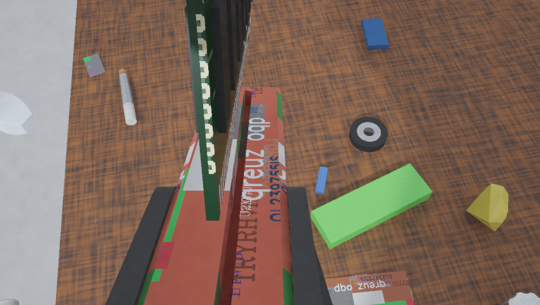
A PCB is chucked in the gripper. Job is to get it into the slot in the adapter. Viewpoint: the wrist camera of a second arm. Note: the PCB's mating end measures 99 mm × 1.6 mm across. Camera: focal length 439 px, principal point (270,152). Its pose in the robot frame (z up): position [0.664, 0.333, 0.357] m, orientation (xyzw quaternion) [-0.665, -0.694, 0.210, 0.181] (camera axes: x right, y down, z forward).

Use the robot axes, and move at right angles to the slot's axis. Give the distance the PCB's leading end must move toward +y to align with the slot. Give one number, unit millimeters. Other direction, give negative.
-0.5
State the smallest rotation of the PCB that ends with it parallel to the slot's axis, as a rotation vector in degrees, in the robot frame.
[0, 0, 0]
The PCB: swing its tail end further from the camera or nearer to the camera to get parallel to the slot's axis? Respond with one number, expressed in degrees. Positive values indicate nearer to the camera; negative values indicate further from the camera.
0
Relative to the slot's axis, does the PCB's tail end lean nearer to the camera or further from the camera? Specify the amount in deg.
0 degrees
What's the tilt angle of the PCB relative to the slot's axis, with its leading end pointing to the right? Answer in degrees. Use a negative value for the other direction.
0
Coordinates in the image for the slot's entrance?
(239,163)
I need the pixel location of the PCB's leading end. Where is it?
(238,82)
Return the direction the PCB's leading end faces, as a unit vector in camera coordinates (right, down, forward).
[0.00, 0.87, 0.49]
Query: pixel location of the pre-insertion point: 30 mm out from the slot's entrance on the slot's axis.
(234,41)
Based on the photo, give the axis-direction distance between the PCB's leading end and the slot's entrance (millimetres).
20.9
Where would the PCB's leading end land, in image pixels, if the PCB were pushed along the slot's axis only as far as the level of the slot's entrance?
(241,163)
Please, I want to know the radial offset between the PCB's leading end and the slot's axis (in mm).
0.5
